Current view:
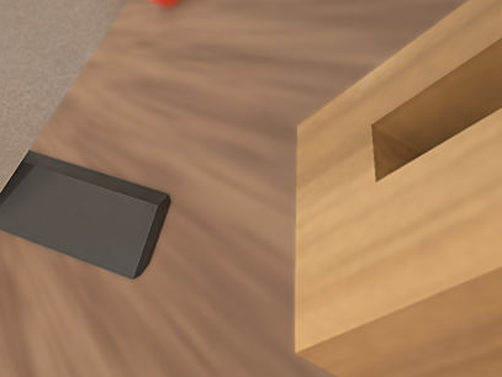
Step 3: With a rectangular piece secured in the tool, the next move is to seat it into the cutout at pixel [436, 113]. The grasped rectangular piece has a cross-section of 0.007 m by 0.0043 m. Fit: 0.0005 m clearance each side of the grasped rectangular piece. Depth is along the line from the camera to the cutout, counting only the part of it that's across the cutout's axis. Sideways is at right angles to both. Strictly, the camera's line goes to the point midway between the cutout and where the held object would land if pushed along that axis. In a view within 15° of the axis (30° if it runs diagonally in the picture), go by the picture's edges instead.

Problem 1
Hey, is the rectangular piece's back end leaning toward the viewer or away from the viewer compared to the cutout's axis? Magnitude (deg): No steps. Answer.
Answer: away, 28 degrees
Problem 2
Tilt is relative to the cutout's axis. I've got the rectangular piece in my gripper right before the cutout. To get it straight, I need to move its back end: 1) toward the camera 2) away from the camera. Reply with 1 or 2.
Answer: 1
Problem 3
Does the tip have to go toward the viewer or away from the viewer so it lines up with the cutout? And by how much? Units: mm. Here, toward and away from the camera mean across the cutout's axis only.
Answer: toward, 16.5 mm
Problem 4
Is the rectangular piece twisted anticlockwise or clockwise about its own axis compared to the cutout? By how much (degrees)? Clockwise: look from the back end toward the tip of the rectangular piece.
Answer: anticlockwise, 26 degrees
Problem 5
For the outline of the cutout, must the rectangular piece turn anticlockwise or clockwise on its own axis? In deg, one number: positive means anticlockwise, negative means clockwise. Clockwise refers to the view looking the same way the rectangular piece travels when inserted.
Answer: -26
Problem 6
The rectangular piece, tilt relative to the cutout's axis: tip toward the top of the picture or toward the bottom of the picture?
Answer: up
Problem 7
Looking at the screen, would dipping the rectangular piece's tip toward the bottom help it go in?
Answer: Yes
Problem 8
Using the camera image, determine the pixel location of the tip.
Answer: (156, 238)
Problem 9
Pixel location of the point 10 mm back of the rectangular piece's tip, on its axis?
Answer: (47, 201)
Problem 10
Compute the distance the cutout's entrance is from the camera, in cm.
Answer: 5.2 cm
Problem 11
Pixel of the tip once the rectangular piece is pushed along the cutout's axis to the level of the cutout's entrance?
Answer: (174, 248)
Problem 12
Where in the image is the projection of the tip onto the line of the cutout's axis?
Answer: (410, 97)
